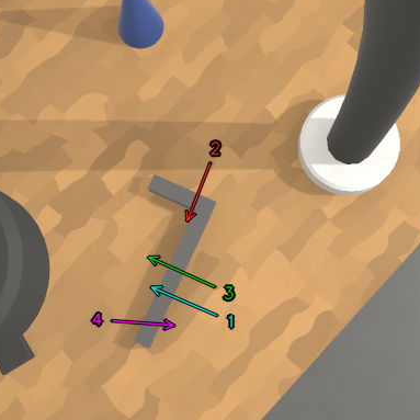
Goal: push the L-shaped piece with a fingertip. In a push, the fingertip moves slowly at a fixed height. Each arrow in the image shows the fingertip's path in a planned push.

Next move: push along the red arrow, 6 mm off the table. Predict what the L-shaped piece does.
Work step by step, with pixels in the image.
The push goes from [210, 163] to [187, 220].
In the image, it goes mostly down.
The center of mass is at [175, 251].
The push's line passes through the center of mass.
Pushing down, through the center of mass, slides it with almost no turn.
Answer: It slides along with almost no turn.
